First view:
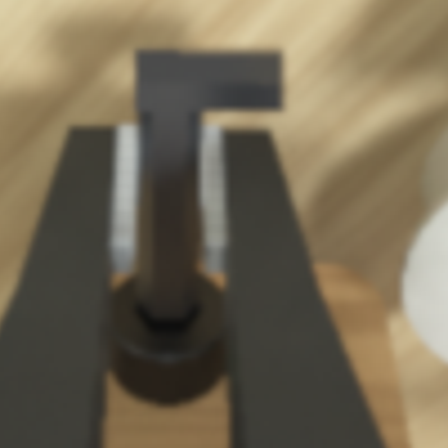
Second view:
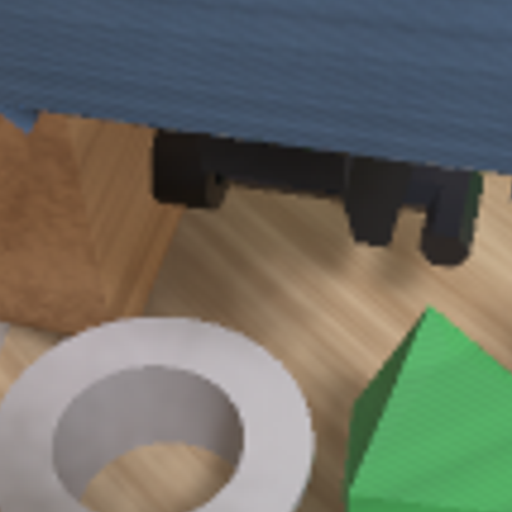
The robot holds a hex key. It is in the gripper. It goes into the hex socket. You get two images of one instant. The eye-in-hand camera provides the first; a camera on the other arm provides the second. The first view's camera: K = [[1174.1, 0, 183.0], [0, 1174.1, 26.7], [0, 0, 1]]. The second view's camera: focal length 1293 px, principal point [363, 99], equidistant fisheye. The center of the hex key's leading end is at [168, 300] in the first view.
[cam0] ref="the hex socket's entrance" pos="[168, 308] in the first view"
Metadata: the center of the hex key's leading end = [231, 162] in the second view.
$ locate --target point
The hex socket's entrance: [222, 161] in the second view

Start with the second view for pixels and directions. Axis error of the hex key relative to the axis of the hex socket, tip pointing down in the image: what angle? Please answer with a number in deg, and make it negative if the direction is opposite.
0
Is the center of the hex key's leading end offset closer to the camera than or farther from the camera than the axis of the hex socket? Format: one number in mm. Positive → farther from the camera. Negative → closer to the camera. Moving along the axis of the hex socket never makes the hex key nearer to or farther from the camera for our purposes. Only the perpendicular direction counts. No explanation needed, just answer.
0.0
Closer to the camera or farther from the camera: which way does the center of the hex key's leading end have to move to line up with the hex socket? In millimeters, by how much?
0.0 mm
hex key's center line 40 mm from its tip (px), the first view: [170, 70]
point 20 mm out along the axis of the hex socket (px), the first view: [168, 203]
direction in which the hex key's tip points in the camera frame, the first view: [-0.01, 0.83, 0.56]
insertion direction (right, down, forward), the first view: [-0.01, 0.83, 0.56]
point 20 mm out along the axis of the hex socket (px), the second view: [336, 177]
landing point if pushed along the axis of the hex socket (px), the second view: [222, 160]
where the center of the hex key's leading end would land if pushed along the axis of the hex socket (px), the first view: [168, 308]
